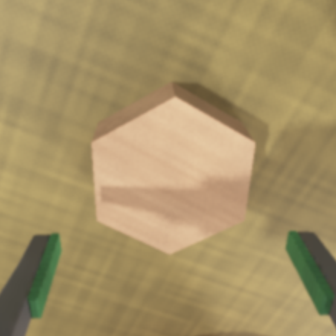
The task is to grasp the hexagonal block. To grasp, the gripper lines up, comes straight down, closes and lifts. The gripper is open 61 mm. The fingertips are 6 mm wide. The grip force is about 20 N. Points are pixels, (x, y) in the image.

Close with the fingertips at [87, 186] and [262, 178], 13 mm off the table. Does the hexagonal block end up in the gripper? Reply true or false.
true
